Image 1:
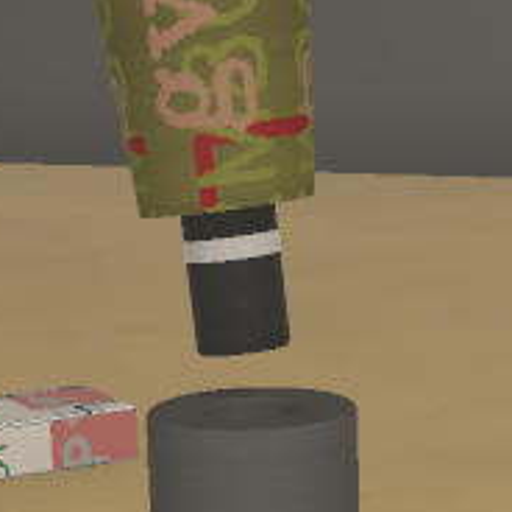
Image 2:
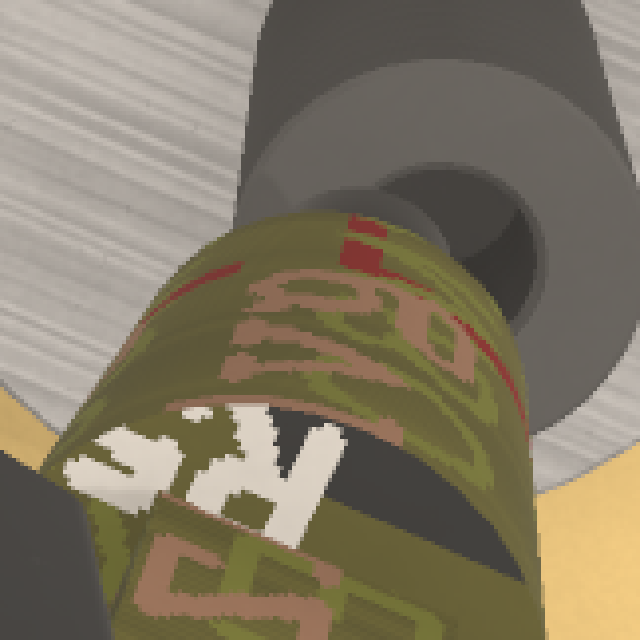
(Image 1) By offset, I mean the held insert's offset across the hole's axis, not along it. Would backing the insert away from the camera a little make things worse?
Yes
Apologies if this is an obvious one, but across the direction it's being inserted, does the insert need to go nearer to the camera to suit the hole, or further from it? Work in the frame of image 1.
nearer
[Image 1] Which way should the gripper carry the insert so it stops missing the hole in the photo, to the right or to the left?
It should carry it to the right.
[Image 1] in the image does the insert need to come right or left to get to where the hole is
right
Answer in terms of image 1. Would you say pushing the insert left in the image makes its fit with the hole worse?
Yes
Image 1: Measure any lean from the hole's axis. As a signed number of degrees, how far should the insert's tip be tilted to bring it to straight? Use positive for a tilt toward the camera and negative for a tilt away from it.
-4.0°
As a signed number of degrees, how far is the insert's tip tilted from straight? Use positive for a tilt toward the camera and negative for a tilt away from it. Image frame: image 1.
+4.0°
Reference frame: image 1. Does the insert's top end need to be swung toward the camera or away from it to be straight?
The top end needs to be swung toward the camera.
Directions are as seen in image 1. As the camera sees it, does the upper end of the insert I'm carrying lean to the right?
No
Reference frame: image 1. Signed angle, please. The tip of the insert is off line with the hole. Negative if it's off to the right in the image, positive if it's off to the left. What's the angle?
-5.0°
